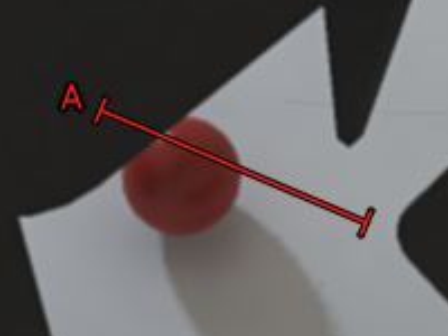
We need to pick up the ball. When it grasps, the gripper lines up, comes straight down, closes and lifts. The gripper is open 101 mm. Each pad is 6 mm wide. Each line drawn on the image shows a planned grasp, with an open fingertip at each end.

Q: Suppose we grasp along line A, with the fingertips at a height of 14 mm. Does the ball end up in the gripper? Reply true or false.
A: false
